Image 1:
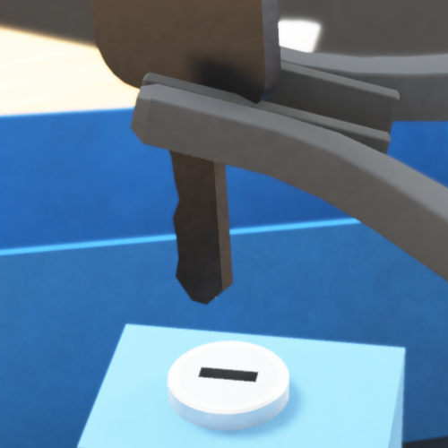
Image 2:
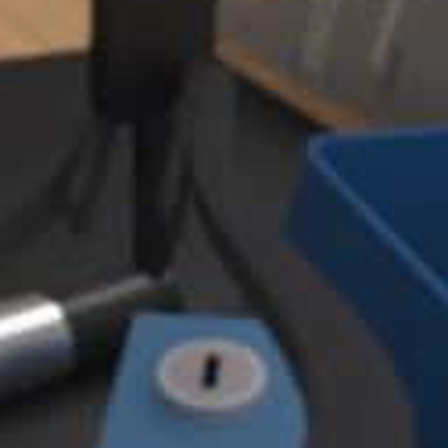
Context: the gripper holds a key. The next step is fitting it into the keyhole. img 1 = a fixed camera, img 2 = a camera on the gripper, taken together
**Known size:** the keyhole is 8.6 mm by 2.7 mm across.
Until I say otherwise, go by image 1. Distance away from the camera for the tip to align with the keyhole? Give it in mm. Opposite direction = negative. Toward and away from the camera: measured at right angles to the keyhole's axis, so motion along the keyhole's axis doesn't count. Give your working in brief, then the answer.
Image 1: tip at (204, 298), keyhole at (228, 374)
Image 2: tip at (155, 276), keyhole at (211, 371)
Let g be the gap along the axis, d the offset away from image 1's camera, and s the offset to the right in image 1
s ≈ -3.1 mm
In image 1 it looks 10.4 mm out along the axis: 0.81 g + 0.59 d = 10.4
In image 2 it looks -7.8 mm across the axis (right is positive): 1.0 d + 0.07 s = -7.8
Solving: g = 18.4 mm, d = -7.6 mm
Answer: +7.6

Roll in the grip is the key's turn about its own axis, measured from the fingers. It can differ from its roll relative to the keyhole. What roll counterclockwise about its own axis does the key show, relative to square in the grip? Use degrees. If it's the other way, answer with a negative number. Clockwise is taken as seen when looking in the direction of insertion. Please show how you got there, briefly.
Across its tip, its midline runs from (196, 296) to (211, 300)
Square in the fingers, that would run from (195, 298) to (213, 299)
So it's rolled about 25° clockwise
Answer: -25

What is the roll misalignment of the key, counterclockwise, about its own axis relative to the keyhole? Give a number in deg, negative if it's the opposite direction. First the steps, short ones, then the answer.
Across its tip, its midline runs from (196, 296) to (211, 300)
Matched to the keyhole, that would run from (195, 298) to (213, 299)
So it's rolled about 25° clockwise
Answer: -25

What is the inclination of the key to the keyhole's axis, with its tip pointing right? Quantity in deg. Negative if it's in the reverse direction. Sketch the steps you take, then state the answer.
Tip at (204, 298)
30 mm back along its center line: (189, 98)
If it were straight, that would be at (198, 104)
The difference has a component of 8.8 px left
At about 7.8 px/mm, that's 8.8 / 7.8 = 1.1 mm
Its back end leans asin(1.1 / 30) = 2° that way, so its tip points right
Answer: +2

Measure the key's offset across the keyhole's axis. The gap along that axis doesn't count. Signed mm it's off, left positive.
3.1 mm

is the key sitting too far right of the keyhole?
no

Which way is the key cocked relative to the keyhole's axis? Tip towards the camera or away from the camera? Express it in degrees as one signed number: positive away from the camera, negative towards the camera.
-3
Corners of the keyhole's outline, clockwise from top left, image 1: (201, 366), (259, 371), (255, 382), (197, 377)
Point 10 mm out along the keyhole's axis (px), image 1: (227, 317)
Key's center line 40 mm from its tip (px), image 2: (157, 42)
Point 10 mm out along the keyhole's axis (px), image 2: (208, 326)
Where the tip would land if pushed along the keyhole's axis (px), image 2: (162, 362)
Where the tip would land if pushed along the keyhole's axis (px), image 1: (207, 407)
